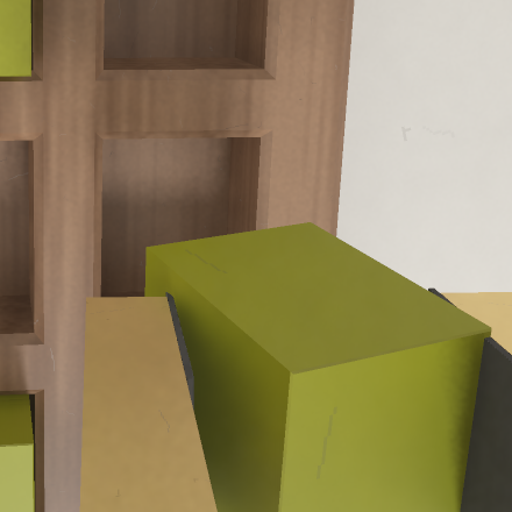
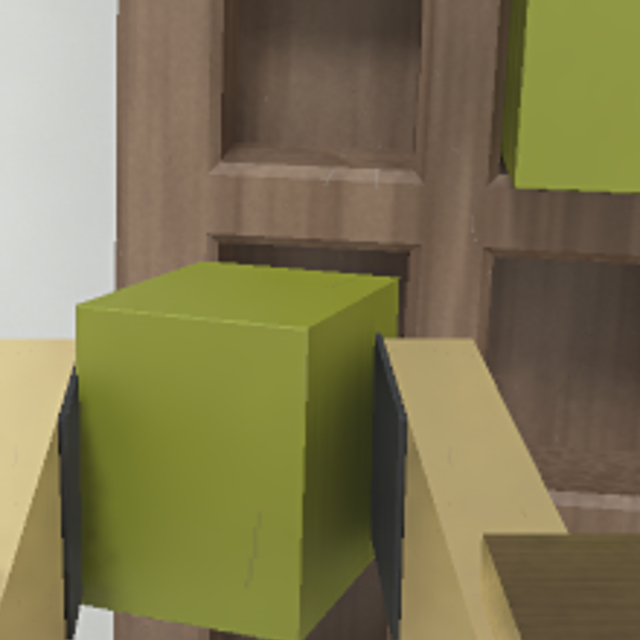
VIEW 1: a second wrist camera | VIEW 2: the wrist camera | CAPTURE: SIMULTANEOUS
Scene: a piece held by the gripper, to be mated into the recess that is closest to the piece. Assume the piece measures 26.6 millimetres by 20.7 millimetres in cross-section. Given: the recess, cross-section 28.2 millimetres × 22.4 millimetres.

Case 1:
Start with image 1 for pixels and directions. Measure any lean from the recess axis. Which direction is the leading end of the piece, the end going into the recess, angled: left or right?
left
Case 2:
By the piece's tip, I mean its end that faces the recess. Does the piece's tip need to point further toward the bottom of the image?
Yes
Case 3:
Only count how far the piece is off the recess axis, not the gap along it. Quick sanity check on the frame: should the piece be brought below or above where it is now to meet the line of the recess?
Above
